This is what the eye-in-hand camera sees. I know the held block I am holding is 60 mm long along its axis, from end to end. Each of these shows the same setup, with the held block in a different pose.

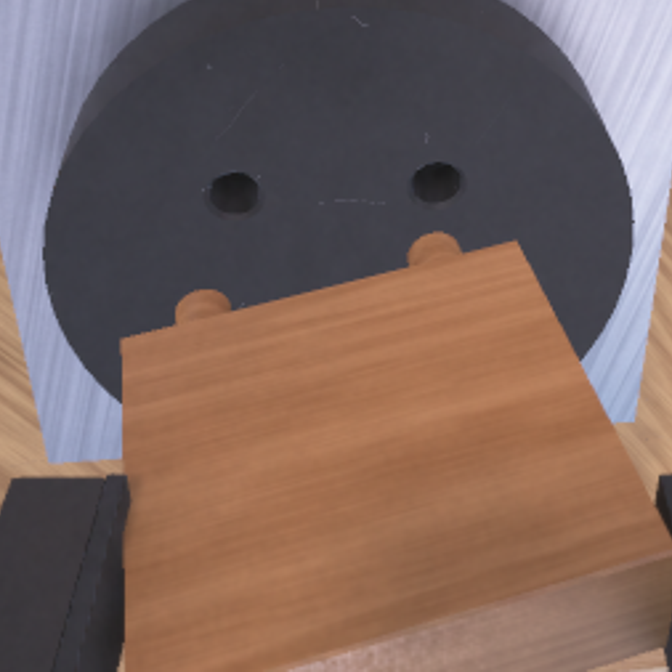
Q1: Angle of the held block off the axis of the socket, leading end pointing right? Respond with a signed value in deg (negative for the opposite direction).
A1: -8
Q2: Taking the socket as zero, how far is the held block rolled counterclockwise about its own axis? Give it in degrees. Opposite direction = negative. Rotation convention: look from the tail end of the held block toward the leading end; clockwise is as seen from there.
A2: 7
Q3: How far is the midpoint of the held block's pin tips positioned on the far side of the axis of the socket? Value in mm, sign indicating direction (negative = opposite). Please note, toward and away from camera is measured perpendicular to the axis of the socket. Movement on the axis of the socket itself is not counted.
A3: -4.0

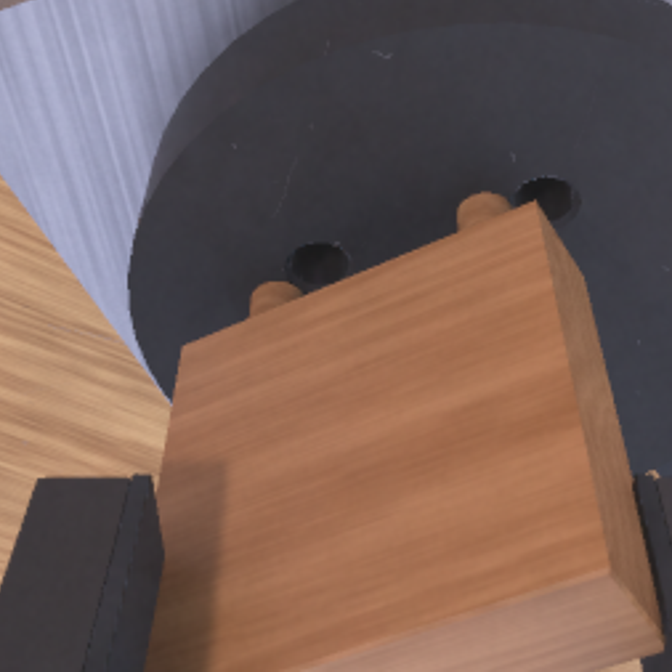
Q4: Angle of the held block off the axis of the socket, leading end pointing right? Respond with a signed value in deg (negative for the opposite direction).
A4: 0
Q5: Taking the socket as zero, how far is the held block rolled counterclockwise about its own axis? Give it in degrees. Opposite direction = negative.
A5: 9
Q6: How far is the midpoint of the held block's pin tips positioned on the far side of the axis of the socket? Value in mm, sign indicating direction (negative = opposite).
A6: 3.0

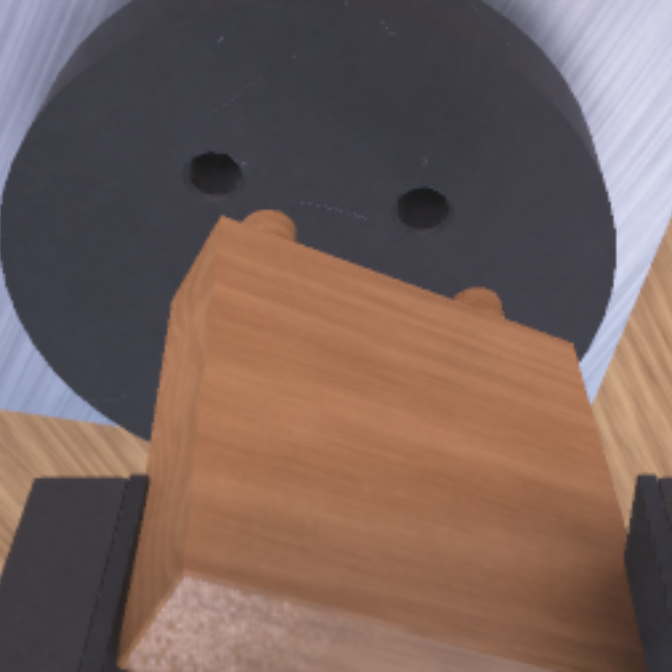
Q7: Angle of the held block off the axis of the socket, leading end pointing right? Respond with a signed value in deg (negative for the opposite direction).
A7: -4
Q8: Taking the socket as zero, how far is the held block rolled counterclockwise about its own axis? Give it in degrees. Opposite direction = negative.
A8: -17
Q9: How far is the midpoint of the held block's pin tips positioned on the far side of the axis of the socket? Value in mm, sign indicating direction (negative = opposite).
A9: -1.5

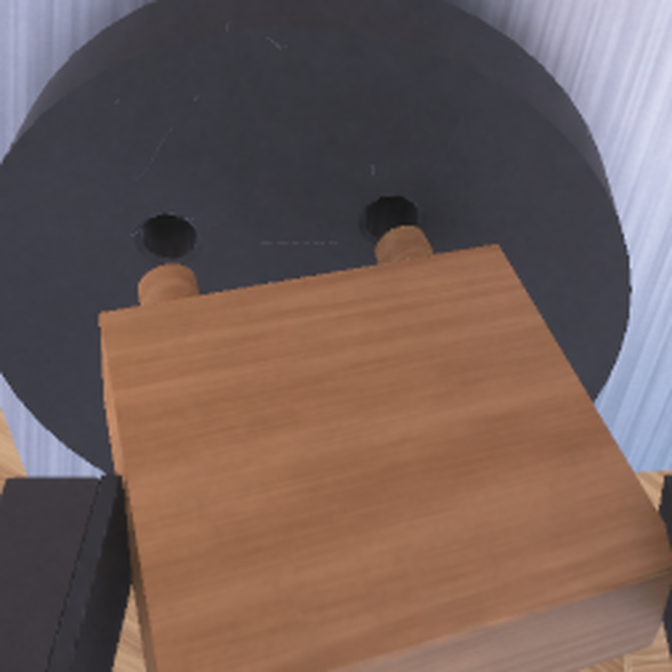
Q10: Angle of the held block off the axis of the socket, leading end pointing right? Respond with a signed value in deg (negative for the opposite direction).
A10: -20
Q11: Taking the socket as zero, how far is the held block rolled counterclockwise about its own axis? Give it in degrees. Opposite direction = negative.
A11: -11
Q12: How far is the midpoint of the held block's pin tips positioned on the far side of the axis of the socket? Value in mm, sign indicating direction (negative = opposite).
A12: -2.2

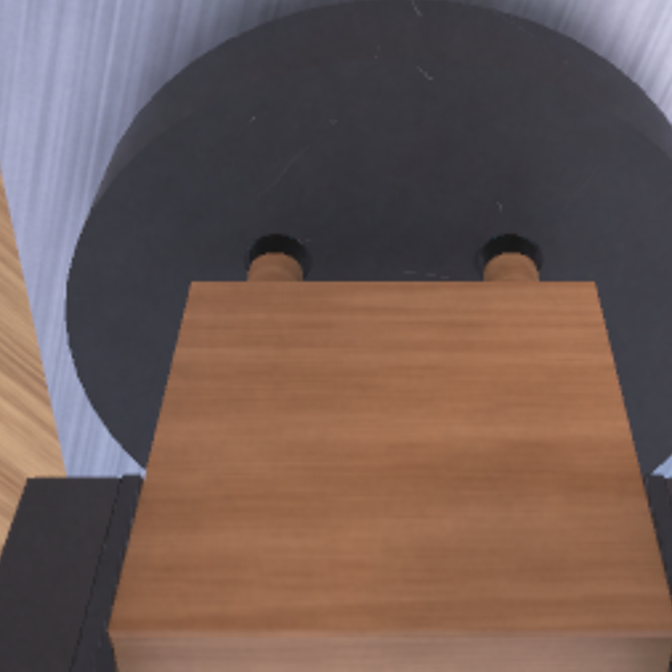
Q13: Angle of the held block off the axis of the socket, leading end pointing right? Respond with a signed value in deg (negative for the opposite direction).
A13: 0
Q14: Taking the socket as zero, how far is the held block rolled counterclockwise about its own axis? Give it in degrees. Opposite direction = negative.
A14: 0
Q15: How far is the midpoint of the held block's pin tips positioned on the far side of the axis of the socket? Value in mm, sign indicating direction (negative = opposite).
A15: 0.0

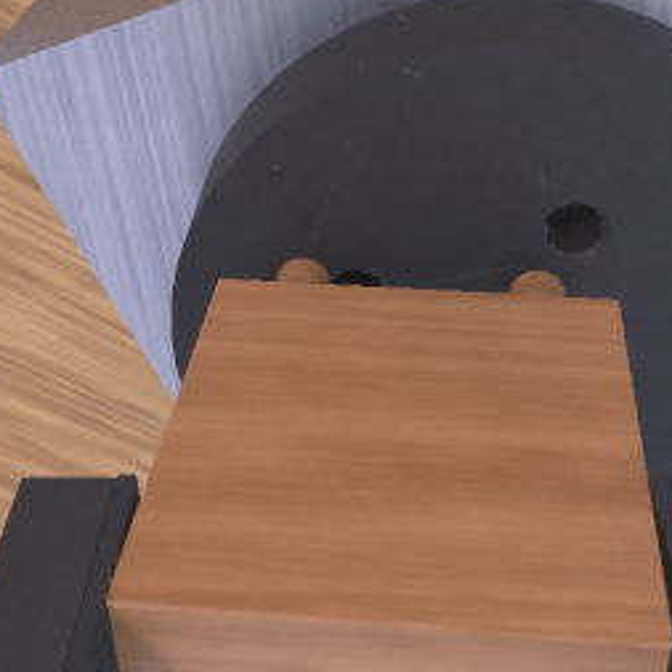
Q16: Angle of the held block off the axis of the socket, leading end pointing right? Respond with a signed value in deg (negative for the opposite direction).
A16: 3
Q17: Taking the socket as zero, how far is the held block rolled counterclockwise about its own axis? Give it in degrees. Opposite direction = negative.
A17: -21
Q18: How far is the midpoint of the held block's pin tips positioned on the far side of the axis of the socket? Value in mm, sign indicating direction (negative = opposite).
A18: 2.3

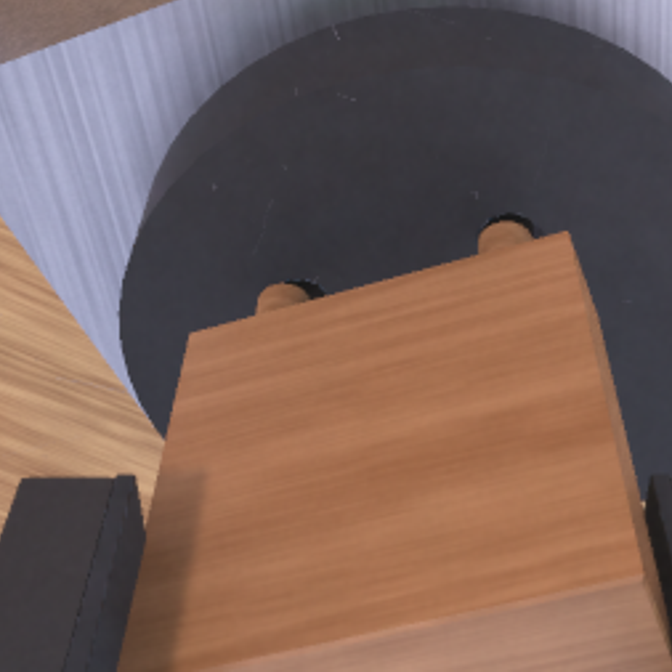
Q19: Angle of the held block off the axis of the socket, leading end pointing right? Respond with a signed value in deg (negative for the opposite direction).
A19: 0
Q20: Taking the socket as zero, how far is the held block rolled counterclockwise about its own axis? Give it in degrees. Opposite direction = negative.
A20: -2
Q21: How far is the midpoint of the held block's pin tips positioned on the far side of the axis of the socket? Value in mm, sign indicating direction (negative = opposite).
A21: -4.2

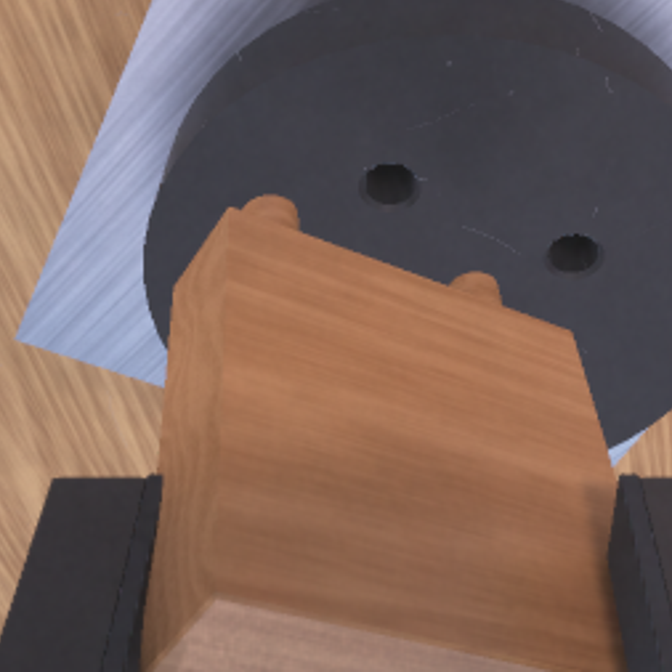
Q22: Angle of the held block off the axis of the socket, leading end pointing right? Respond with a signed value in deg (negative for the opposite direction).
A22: -6
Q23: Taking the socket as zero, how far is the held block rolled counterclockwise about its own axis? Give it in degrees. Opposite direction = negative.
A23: -6
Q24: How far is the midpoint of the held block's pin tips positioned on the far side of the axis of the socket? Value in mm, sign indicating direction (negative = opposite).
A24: -11.7
